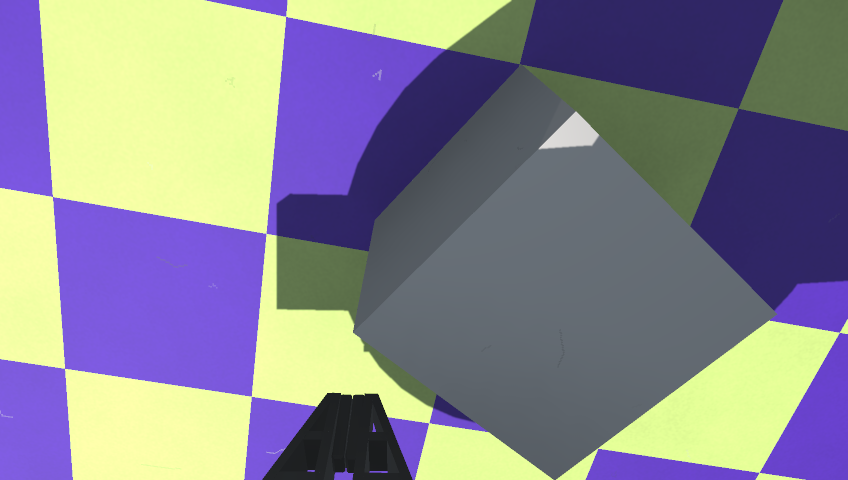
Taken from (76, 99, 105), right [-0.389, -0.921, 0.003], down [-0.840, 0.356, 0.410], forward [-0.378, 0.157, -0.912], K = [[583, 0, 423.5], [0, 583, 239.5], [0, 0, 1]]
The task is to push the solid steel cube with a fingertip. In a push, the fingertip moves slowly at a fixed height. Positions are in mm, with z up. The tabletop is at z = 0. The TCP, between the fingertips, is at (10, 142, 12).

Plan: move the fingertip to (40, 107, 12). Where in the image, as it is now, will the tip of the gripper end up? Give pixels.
(458, 211)

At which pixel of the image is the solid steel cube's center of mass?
(536, 257)

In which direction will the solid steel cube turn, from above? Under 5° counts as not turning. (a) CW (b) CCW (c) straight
a
